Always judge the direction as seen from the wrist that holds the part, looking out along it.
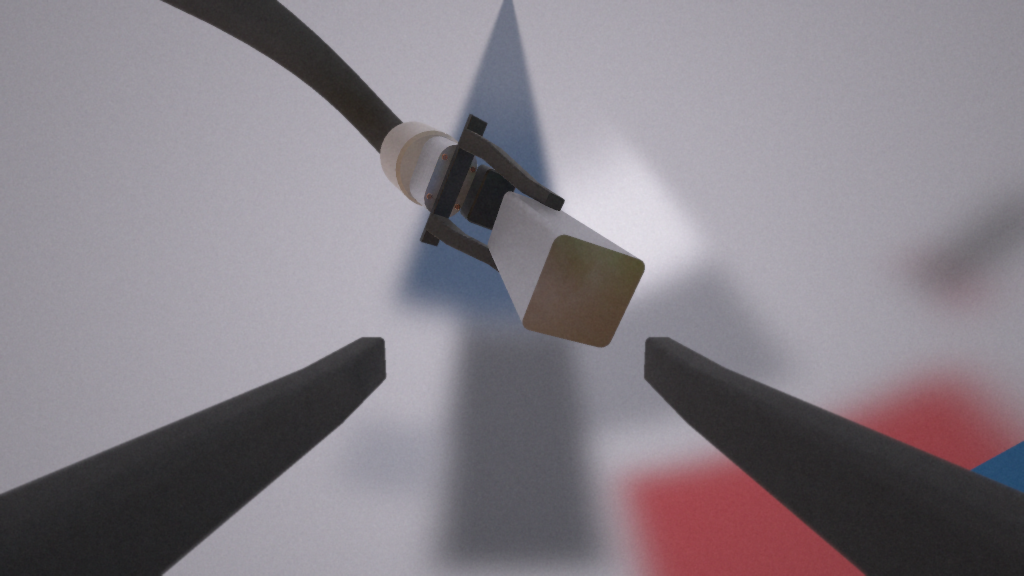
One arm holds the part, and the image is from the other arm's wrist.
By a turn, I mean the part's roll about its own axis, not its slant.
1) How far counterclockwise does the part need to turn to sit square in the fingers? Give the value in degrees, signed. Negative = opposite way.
5
